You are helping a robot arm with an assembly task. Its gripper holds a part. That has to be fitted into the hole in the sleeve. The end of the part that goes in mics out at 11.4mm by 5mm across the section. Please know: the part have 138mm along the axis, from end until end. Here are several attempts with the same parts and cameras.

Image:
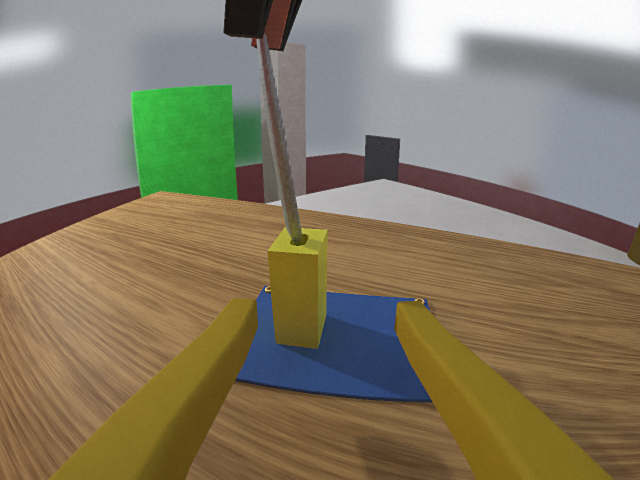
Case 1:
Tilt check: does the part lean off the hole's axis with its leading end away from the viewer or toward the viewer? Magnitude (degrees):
away, 6°
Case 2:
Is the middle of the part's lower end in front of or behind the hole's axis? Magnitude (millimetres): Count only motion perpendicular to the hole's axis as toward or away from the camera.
behind, 0.3 mm
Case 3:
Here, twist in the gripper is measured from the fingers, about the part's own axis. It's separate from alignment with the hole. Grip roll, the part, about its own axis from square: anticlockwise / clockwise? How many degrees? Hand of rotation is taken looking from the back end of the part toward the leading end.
anticlockwise, 29°
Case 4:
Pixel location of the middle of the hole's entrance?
[299, 239]
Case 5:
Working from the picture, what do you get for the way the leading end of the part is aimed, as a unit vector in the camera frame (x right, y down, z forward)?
[0.12, 0.86, 0.50]

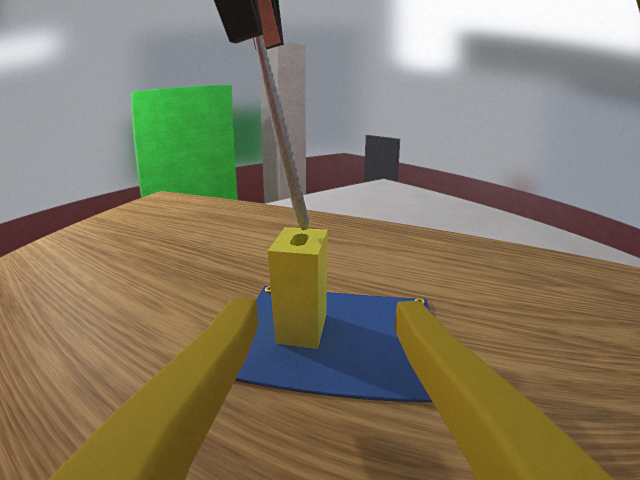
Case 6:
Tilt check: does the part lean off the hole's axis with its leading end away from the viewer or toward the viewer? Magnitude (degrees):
0°
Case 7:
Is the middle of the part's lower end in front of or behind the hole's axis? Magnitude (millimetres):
behind, 2.3 mm
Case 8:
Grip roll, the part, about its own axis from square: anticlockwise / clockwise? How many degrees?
anticlockwise, 22°
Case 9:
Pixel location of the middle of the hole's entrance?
[299, 239]
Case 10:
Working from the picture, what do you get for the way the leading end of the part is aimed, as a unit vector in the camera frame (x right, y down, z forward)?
[0.21, 0.89, 0.40]

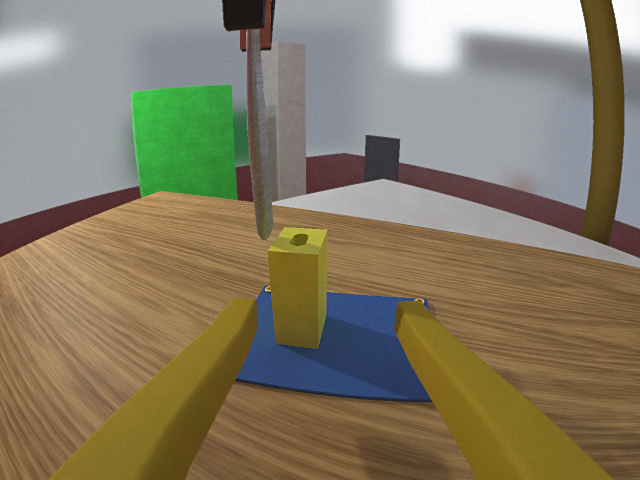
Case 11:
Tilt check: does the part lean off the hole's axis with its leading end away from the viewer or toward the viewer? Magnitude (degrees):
away, 9°
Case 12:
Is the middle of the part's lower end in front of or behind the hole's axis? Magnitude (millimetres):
behind, 4.0 mm
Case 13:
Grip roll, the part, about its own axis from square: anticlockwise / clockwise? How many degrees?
clockwise, 17°
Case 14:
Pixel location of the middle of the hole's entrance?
[299, 239]
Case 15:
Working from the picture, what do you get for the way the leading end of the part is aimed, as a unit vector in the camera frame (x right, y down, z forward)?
[0.00, 0.84, 0.54]

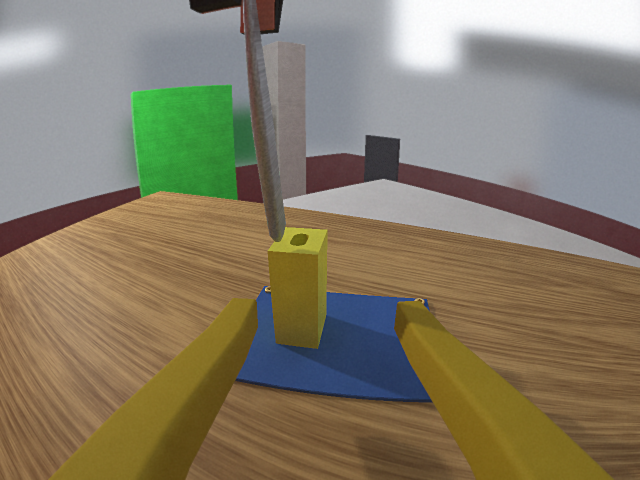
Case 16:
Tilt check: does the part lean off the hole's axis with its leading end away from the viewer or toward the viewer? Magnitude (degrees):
away, 14°
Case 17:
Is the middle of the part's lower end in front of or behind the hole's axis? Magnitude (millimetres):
in front, 6.8 mm
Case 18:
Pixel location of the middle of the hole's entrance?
[299, 239]
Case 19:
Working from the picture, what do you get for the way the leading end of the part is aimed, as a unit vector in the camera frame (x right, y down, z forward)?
[0.05, 0.79, 0.61]

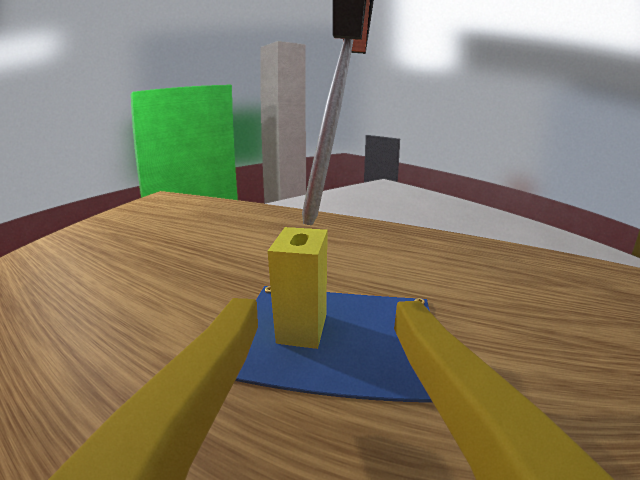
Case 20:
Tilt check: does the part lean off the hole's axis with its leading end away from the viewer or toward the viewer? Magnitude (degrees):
toward, 17°
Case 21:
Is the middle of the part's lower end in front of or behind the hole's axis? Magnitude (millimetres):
in front, 11.7 mm
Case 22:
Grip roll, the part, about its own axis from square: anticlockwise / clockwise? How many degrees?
clockwise, 2°
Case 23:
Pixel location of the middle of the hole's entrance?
[299, 239]
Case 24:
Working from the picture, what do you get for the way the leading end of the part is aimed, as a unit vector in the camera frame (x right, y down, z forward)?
[-0.21, 0.97, 0.10]

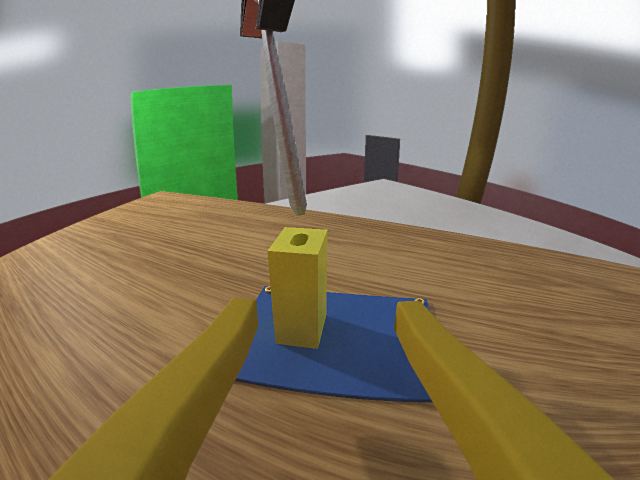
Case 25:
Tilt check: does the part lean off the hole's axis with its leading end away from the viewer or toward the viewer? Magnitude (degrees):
toward, 8°
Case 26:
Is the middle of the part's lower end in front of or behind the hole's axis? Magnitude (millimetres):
in front, 0.1 mm
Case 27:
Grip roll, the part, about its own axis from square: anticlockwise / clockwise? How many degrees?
anticlockwise, 2°
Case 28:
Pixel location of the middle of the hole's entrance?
[299, 239]
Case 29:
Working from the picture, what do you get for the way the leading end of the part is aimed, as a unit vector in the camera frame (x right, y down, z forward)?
[0.17, 0.95, 0.28]

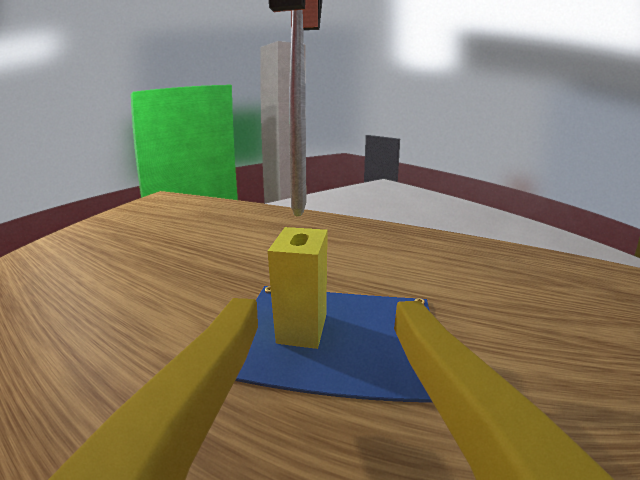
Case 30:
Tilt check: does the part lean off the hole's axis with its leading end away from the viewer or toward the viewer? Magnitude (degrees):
0°
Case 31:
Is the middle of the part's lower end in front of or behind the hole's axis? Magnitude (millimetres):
0.0 mm
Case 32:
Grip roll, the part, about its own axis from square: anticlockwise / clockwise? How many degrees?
0°
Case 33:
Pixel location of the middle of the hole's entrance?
[299, 239]
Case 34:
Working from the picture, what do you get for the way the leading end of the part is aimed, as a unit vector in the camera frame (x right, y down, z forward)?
[0.00, 0.92, 0.40]

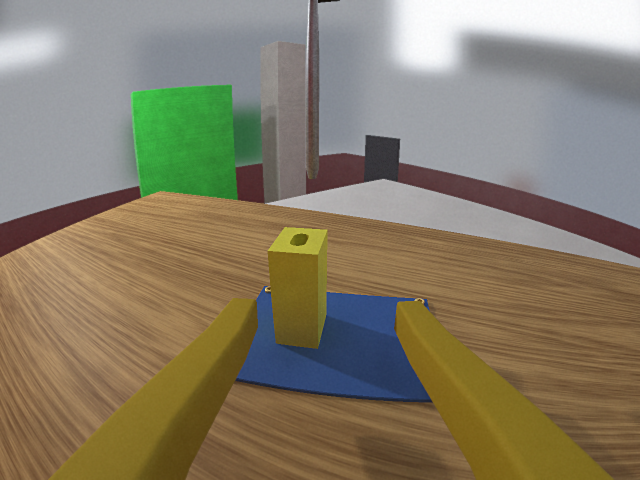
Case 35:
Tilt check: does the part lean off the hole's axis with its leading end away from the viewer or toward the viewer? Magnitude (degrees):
toward, 4°
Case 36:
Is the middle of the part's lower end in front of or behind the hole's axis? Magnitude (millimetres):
in front, 0.7 mm
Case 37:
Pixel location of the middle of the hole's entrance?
[299, 239]
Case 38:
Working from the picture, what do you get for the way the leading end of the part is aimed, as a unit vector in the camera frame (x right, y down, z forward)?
[-0.01, 0.94, 0.33]
